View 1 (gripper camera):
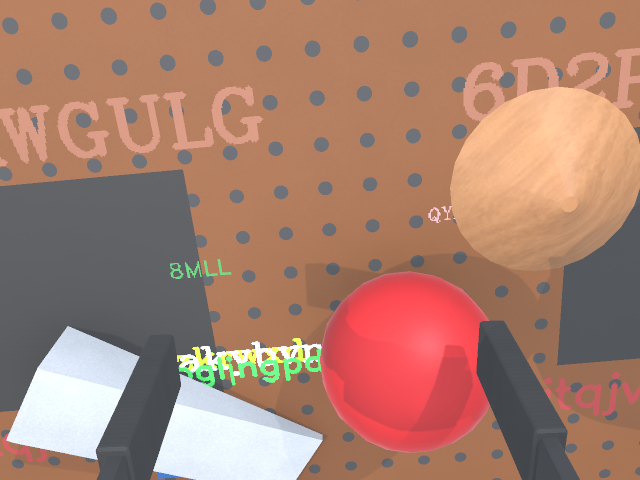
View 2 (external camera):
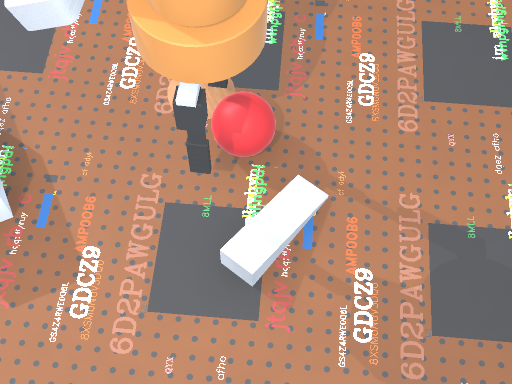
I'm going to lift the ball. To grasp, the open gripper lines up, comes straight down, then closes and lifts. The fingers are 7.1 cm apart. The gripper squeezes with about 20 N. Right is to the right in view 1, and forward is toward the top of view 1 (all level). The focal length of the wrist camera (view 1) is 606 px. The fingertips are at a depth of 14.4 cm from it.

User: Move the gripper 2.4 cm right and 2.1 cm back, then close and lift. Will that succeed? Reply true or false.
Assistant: false

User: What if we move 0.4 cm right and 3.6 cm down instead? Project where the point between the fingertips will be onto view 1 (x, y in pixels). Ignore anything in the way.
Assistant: (338, 284)

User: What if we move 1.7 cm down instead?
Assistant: (325, 317)

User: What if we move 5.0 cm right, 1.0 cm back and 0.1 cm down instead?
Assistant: (530, 384)

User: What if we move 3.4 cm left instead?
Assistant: (184, 355)
